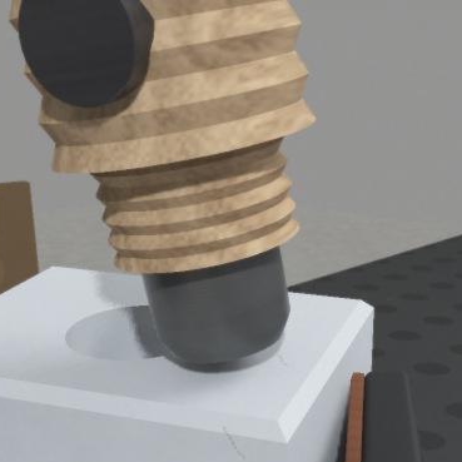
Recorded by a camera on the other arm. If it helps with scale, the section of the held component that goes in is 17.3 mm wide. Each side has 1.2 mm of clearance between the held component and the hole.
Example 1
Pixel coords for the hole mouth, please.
[136, 330]

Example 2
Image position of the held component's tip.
[228, 339]

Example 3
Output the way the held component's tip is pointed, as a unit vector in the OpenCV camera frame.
[0.16, 0.90, 0.40]

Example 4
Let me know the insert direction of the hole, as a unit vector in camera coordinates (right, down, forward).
[0.00, 0.90, 0.44]

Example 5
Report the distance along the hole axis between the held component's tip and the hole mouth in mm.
3.0 mm

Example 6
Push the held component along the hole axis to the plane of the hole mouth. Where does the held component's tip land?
[229, 360]

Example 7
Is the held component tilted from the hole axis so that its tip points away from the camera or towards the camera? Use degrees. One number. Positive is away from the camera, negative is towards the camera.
-4

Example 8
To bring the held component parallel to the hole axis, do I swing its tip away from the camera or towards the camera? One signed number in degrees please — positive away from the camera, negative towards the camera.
4

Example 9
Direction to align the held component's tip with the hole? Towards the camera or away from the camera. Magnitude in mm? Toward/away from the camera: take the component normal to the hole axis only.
12.0 mm away

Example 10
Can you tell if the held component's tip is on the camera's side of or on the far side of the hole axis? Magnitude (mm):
12.0 mm to the camera's side

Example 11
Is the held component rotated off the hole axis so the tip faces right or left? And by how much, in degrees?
9° right

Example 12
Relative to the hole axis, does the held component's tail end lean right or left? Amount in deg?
9° left

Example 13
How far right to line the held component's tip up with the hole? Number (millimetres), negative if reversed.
-12.0

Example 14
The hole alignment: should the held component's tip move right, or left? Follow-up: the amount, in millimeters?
12.0 mm left
